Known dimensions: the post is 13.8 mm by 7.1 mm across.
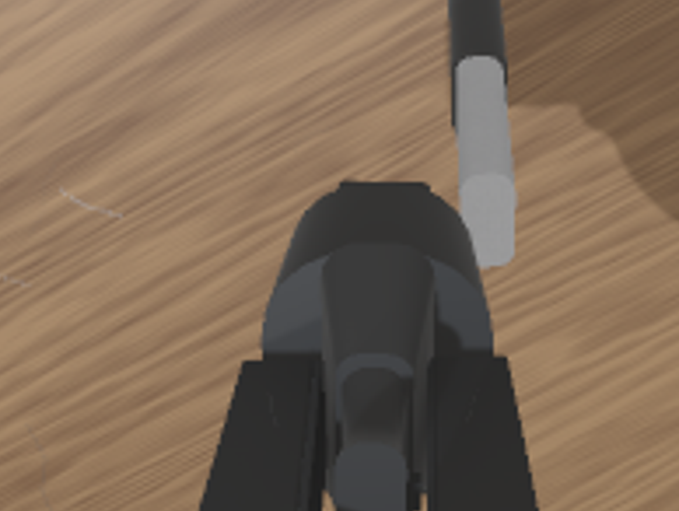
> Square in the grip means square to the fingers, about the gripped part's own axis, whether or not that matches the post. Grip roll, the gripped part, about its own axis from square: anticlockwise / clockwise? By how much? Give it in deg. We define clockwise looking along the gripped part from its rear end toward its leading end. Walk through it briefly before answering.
Across its leading end, its midline runs from [338, 243] to [428, 244]
Square in the fingers, that would run from [338, 244] to [428, 243]
So it's rolled about 2° clockwise
So: clockwise, 2 deg
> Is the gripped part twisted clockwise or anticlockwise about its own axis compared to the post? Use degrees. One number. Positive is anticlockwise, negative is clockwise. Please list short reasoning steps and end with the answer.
Across its leading end, its midline runs from [338, 243] to [428, 244]
Matched to the post, that would run from [338, 244] to [428, 243]
So it's rolled about 2° clockwise
So: -2
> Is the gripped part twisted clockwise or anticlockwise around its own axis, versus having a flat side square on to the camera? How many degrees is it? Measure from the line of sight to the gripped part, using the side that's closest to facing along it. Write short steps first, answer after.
Across its leading end, its midline runs from [338, 243] to [428, 244]
Square to the camera, that would run from [338, 241] to [428, 246]
So it's rolled about 2° anticlockwise
So: anticlockwise, 2 deg
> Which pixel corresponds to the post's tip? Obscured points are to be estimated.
[488, 221]
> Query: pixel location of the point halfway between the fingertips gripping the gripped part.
[376, 402]
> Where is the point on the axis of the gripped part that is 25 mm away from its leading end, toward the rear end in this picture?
[378, 352]
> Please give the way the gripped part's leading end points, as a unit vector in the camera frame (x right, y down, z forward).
[0.01, -0.48, 0.88]
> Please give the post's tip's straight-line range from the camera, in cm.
21.5 cm
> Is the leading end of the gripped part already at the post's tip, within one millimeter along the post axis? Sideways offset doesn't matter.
no
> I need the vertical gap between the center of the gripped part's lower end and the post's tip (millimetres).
6.3 mm
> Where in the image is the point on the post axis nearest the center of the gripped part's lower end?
[489, 245]
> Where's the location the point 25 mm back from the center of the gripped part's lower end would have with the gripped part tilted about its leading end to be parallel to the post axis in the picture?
[378, 352]
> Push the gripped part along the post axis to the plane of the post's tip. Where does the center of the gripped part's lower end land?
[384, 219]
